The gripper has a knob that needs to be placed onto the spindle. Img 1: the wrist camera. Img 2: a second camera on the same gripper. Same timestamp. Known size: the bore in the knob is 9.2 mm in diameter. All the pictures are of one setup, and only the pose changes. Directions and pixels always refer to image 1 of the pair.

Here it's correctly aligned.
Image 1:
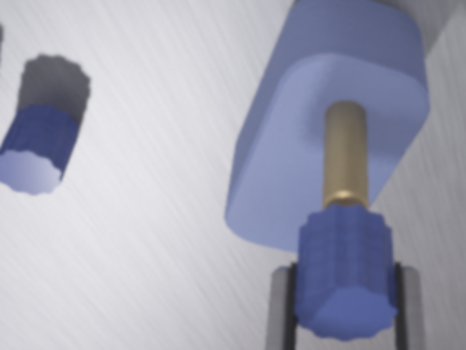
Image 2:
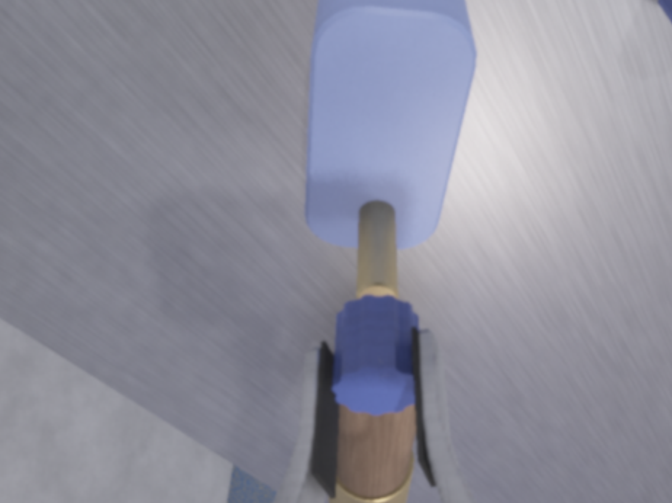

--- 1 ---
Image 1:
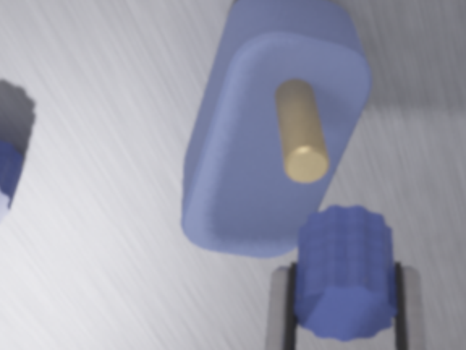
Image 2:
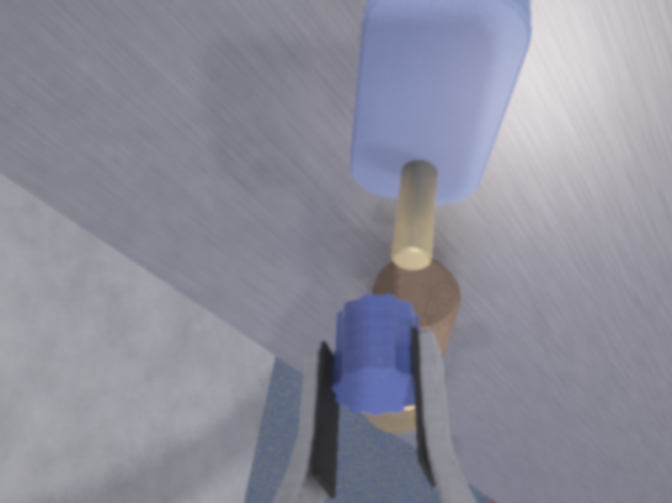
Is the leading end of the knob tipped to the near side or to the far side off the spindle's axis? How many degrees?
7° to the near side

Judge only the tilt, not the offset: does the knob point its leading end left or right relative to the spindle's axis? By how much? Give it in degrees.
10° right

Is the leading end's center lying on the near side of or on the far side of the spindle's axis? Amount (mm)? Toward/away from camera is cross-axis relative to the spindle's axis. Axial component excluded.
3.9 mm to the far side

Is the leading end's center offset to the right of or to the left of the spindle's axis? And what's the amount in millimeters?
4.5 mm right

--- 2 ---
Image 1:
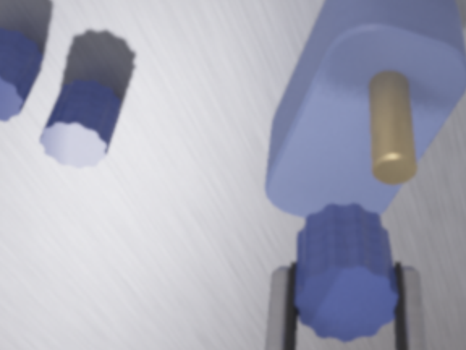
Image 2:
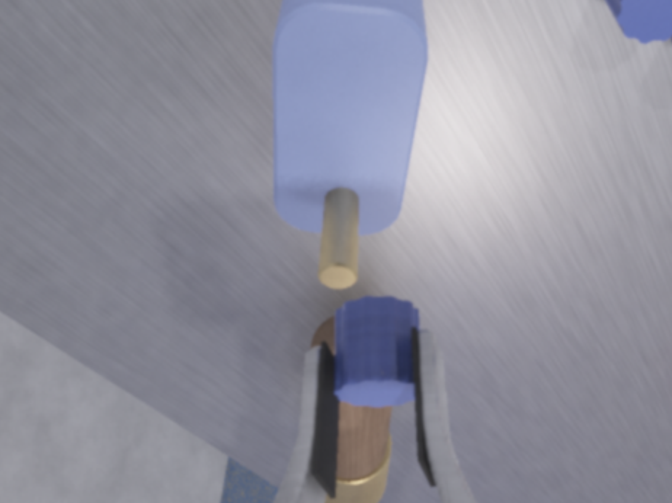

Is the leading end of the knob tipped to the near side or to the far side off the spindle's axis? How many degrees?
13° to the far side

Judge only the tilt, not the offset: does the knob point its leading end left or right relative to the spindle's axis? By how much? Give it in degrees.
3° left

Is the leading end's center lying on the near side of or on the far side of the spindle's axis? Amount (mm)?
2.5 mm to the far side

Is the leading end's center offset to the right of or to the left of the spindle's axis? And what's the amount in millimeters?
10.0 mm left
